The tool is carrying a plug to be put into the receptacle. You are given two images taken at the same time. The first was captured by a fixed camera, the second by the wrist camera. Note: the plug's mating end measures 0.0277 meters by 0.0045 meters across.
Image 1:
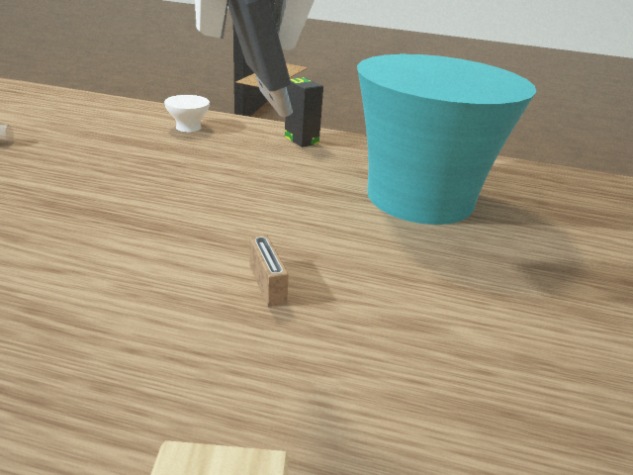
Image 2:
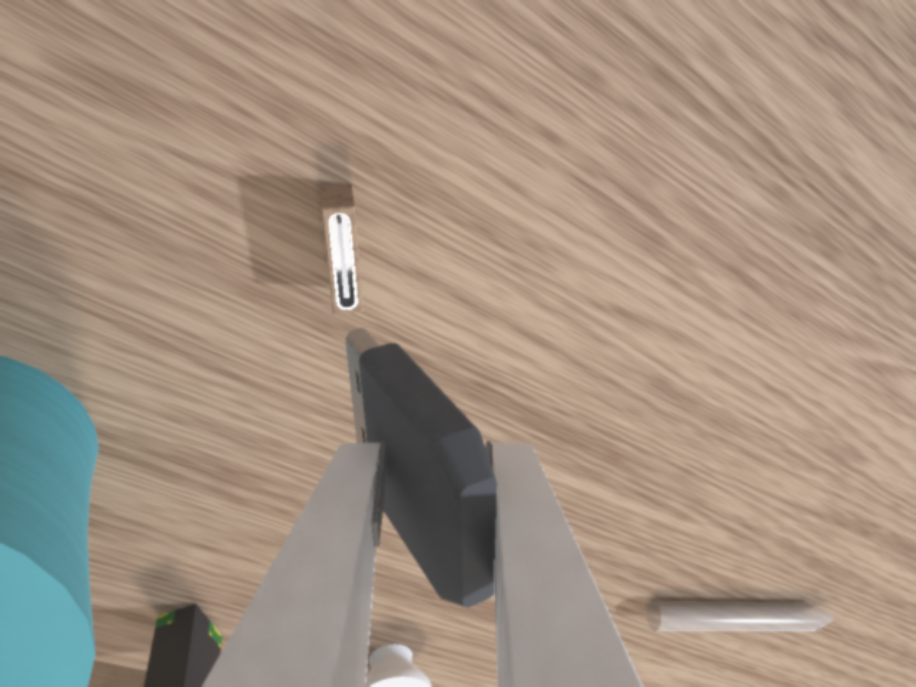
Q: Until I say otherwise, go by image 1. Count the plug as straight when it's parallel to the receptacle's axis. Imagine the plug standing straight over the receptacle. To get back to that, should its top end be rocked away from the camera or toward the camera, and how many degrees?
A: Away from the camera, 9 degrees.
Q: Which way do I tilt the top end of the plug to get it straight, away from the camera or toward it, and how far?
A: Away from the camera, 9 degrees
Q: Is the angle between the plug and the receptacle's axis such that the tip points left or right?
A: right
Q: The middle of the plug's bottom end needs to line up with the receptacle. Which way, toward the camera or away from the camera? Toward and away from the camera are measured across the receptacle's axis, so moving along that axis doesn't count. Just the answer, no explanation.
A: away
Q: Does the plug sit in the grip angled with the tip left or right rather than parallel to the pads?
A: right
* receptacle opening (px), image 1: (268, 254)
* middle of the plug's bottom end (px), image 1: (275, 100)
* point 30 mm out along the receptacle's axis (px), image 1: (269, 193)
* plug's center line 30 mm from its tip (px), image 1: (249, 13)
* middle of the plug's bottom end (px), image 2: (362, 393)
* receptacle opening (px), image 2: (343, 263)
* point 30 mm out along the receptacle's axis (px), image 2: (348, 321)
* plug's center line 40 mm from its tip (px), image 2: (468, 532)
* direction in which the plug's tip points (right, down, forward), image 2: [-0.47, -0.44, 0.76]
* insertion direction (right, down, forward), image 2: [-0.17, -0.54, 0.82]
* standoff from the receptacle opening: 70.8 mm
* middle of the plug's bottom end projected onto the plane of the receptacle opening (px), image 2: (345, 231)
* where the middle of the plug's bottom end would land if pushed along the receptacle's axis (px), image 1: (271, 266)
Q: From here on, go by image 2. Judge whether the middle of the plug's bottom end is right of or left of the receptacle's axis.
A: right
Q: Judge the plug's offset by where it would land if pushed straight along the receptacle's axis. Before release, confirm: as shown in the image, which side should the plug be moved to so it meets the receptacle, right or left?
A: Left
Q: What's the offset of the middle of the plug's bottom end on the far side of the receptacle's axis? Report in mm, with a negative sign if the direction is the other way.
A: -9.0
